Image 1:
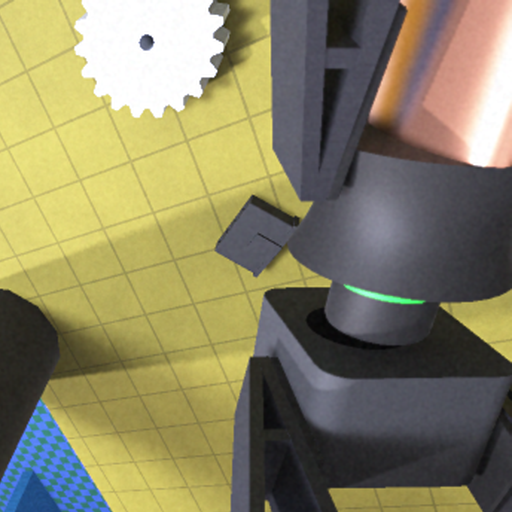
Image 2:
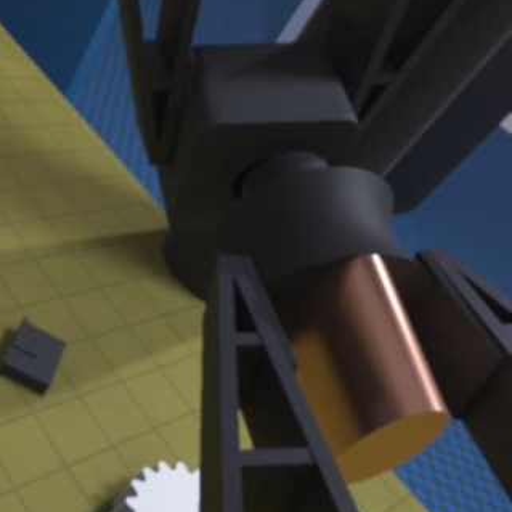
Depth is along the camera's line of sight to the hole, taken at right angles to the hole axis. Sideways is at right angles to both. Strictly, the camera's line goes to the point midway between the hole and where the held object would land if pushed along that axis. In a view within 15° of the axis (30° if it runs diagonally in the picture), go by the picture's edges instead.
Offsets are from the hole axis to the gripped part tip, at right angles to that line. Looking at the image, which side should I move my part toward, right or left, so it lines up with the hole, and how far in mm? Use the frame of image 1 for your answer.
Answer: Left, 2 mm
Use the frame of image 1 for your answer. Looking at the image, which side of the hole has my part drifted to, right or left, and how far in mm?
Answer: Right, 2 mm
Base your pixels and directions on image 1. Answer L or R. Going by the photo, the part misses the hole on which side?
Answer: R
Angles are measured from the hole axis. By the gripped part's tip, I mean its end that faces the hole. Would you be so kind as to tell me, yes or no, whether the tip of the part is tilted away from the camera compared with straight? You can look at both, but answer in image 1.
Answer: Yes
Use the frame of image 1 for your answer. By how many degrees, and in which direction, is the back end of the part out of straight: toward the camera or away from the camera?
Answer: 2°, toward the camera
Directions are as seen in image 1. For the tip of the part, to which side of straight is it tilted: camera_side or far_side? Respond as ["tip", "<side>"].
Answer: ["tip", "far_side"]
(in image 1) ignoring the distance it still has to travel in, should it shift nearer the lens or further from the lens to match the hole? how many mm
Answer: further from the lens, 4 mm
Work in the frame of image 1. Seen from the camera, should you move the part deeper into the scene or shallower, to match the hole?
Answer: Deeper
